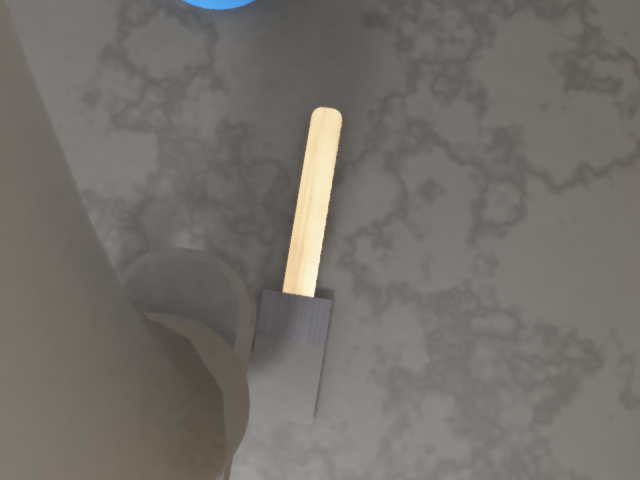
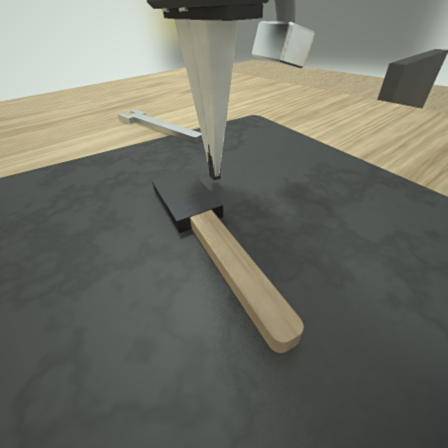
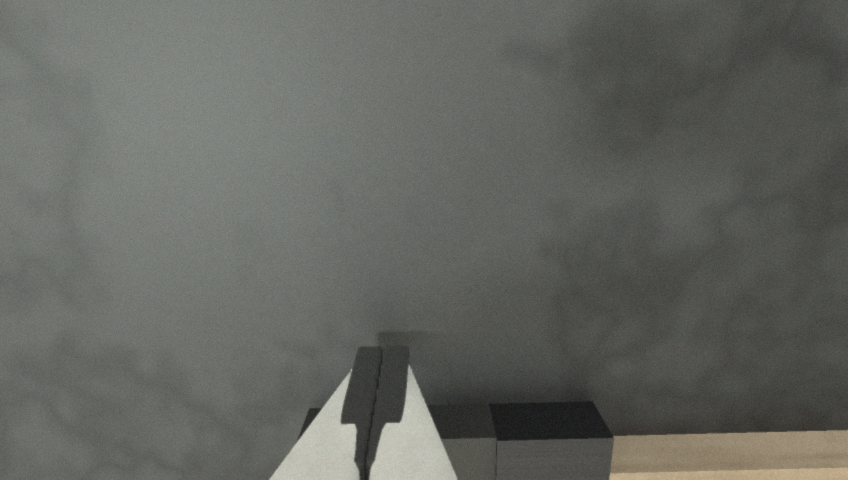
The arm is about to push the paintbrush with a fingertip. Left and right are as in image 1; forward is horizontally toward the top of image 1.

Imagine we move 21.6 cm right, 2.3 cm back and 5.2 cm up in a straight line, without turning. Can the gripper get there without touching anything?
No
